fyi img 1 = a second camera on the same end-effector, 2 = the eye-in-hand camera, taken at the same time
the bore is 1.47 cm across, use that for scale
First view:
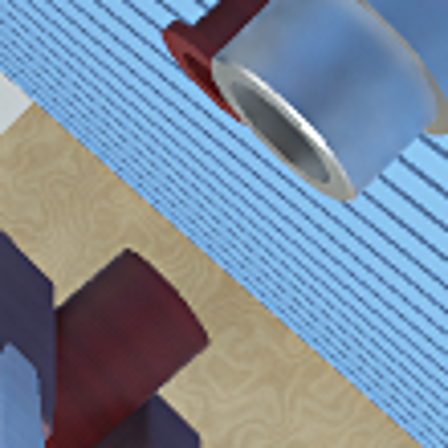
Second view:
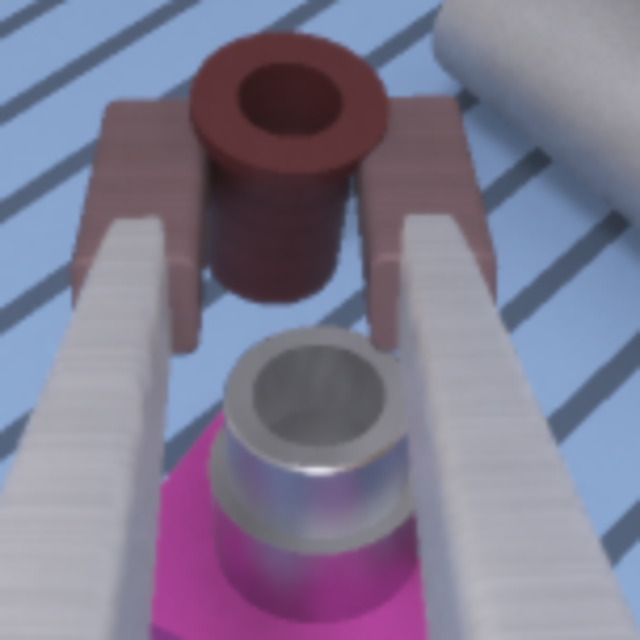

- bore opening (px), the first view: [279, 132]
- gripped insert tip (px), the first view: [166, 297]
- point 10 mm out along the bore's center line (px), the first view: [212, 199]
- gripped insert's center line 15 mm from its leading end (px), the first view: [60, 389]
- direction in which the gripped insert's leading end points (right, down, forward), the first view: [0.75, -0.65, 0.13]
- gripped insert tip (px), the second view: [271, 252]
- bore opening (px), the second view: [318, 394]
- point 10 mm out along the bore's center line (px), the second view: [319, 334]
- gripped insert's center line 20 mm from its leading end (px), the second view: [288, 115]
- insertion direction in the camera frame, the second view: [0.01, 0.76, 0.65]
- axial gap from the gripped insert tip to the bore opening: 20.4 mm
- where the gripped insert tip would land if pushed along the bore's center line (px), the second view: [274, 382]
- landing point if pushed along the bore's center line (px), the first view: [301, 164]

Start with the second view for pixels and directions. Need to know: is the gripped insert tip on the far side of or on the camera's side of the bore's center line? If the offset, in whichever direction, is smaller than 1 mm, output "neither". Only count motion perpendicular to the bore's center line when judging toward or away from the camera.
far side

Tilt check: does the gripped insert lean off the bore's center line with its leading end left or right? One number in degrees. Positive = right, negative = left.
-5

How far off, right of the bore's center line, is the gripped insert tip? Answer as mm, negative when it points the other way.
-4.9

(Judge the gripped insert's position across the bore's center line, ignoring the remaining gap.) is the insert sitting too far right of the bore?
no
